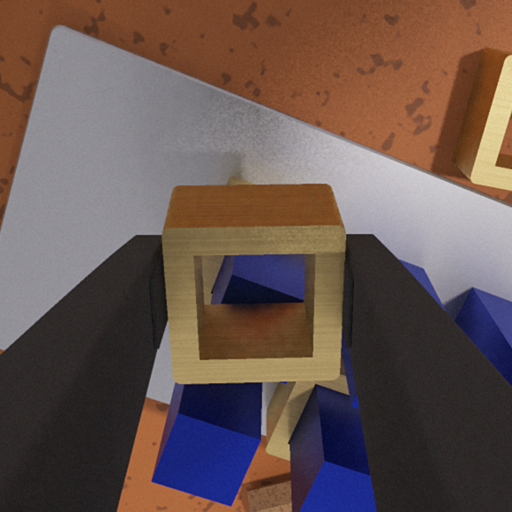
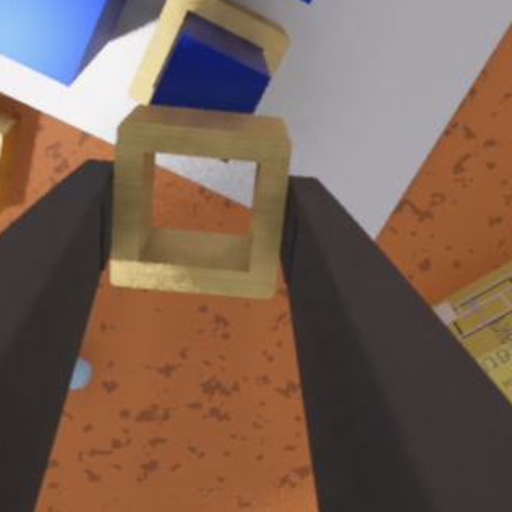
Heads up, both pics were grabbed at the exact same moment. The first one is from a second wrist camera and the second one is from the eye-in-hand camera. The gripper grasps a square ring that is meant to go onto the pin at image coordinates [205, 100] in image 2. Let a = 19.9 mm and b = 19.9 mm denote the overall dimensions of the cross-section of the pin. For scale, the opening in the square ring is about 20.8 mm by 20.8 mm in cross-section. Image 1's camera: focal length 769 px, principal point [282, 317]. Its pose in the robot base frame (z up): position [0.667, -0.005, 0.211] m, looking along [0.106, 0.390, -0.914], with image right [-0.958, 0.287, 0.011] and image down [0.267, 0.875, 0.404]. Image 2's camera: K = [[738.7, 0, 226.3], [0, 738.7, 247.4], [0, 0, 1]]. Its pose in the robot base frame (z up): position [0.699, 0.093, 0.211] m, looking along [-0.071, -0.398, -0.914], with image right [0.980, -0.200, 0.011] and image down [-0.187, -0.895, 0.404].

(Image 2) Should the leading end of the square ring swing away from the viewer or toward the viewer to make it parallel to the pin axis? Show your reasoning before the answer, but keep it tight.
Leading end at [203, 184]
20 mm back along its center line: [198, 210]
If it were straight, that would be at [202, 219]
The difference has a component of 8.3 px toward the viewer
At about 5.06 px/mm, that's 8.3 / 5.06 = 1.6 mm
Its back end leans asin(1.6 / 20) = 5° that way, so its leading end points away from the viewer
=> toward
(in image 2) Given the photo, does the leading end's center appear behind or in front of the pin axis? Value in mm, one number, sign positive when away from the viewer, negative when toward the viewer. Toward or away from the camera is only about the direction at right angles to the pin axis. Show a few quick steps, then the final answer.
Image 2: leading end at [203, 184], pin at [205, 100]
Image 1: leading end at [253, 257], pin at [260, 330]
Let g be the gap along the axis, d the offset away from image 2's camera, and s the offset to the right in image 2
s ≈ 0.7 mm
In image 2 it looks 17.2 mm out along the axis: 0.22 g + 0.98 d - 0.01 s = 17.2
In image 1 it looks -14.7 mm out along the axis: 0.42 g - 0.91 d + 0.06 s = -14.7
Solving: g = 2.0 mm, d = 17.1 mm
=> 17.1
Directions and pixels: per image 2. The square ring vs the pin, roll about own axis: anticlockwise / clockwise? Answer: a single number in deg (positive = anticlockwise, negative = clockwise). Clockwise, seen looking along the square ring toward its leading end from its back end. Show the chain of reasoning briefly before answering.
Across its leading end, its midline runs from [130, 177] to [277, 191]
Matched to the pin, that would run from [136, 151] to [269, 216]
So it's rolled about 21° anticlockwise
=> 21
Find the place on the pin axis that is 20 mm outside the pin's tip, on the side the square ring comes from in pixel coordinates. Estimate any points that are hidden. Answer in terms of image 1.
[258, 375]
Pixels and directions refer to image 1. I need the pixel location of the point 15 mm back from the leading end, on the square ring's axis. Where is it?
[254, 290]
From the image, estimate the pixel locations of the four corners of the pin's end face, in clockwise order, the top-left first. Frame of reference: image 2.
[181, 32], [271, 78], [227, 163], [140, 122]
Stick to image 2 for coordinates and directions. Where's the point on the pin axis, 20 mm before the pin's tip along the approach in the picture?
[203, 125]
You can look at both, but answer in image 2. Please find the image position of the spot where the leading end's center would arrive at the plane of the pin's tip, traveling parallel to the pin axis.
[204, 181]
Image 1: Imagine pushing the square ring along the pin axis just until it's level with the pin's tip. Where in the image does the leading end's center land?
[253, 254]
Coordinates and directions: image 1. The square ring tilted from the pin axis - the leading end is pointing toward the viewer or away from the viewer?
toward
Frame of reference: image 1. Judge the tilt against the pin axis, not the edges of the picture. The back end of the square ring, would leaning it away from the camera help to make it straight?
No
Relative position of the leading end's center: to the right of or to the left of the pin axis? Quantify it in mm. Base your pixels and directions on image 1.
2.1 mm left
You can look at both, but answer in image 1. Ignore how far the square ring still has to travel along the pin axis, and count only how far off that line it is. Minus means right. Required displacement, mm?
-2.1 mm
